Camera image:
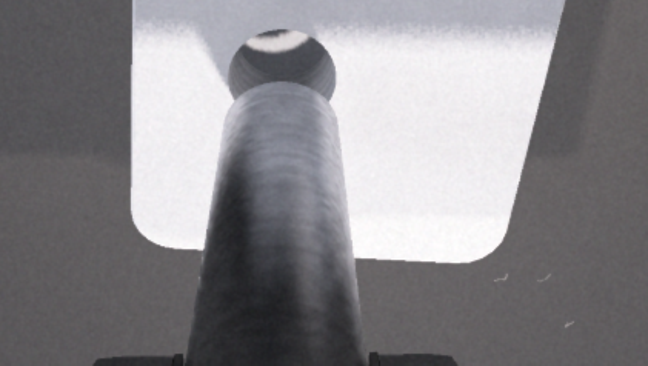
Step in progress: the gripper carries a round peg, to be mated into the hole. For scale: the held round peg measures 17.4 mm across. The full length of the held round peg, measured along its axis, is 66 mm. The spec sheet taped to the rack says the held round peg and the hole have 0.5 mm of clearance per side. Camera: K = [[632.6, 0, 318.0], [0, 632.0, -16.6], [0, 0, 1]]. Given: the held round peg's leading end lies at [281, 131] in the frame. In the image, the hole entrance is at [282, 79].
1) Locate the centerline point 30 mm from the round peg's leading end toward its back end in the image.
[277, 301]

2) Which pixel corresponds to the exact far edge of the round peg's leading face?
[280, 177]

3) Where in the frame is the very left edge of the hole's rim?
[227, 78]

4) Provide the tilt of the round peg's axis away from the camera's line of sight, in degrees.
36 degrees

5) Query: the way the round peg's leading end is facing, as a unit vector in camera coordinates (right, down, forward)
[-0.04, -0.39, 0.92]

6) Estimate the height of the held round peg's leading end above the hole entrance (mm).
13 mm

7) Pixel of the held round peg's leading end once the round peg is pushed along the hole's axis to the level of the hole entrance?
[282, 87]

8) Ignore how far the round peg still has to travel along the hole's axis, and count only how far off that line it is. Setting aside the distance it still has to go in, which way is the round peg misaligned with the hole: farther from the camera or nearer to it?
Farther

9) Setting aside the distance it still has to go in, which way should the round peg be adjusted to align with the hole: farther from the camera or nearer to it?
Nearer

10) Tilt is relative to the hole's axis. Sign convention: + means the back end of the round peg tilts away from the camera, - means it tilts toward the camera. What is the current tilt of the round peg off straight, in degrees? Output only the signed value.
+3

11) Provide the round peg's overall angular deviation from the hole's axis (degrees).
3 degrees
